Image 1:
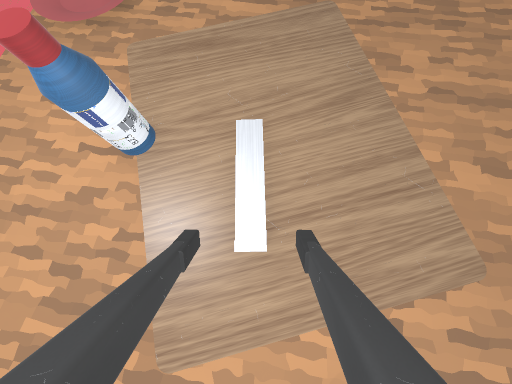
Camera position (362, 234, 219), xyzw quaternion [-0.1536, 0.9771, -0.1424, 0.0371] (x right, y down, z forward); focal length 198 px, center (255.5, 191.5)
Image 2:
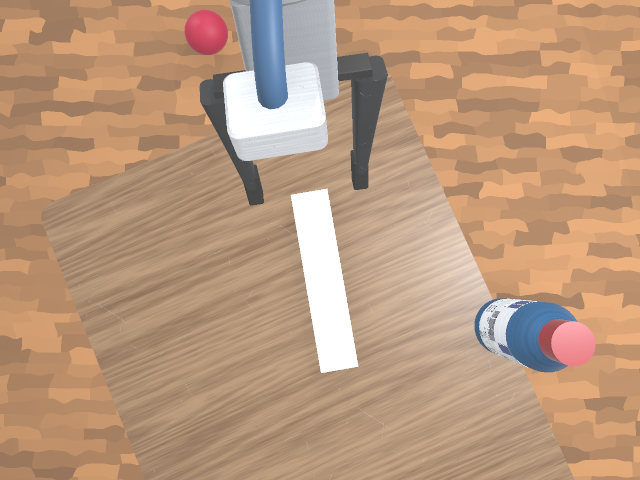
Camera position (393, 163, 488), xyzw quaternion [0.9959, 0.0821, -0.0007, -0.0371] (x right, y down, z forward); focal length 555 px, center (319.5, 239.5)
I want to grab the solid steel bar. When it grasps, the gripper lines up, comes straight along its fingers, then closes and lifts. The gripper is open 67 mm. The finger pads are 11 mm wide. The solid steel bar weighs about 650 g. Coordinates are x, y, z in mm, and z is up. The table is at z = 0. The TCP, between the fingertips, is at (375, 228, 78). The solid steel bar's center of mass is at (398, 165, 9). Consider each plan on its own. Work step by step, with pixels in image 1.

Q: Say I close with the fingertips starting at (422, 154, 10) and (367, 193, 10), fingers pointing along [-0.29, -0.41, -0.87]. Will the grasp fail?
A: Open fingertips: (233, 166) and (269, 212)
Their height above the table: 10 mm
Way in: a finger hits the solid steel bar at (265, 224).
Answer: Yes.

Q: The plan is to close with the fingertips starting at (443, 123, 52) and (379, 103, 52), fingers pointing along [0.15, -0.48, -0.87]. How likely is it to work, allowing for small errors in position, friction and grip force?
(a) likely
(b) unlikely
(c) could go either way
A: Open fingertips: (219, 117) and (286, 116)
Their height above the table: 52 mm
Way in: clear.
Between the pads: nothing. They close 37 mm short of it.
Answer: b

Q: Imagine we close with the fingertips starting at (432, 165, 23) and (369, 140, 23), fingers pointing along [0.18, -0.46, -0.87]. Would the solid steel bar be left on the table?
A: Open fingertips: (220, 168) and (281, 164)
Their height above the table: 23 mm
Way in: clear.
Between the pads: nothing. They close 3 mm short of it.
Answer: Yes

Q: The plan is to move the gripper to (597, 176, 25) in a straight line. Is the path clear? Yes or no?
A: Path of the gripper's tip: (247, 238) to (83, 136)
Height above the table: 78 mm to 25 mm
After 207 mm, a finger hits the bottle at (124, 137).
Answer: No

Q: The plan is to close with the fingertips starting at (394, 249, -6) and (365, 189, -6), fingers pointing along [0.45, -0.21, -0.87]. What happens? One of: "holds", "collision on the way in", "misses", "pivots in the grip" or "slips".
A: Open fingertips: (230, 256) and (271, 212)
Their height above the table: -6 mm
Way in: a finger hits the table at (284, 211).
Answer: collision on the way in
